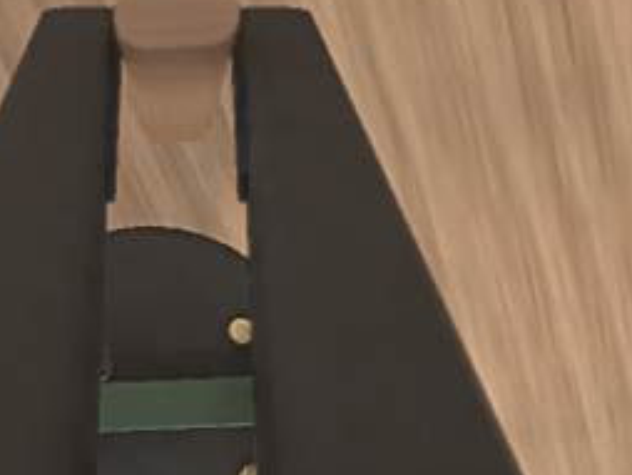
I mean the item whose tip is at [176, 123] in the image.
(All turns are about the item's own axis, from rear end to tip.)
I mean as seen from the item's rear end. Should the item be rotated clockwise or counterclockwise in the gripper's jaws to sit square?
Clockwise
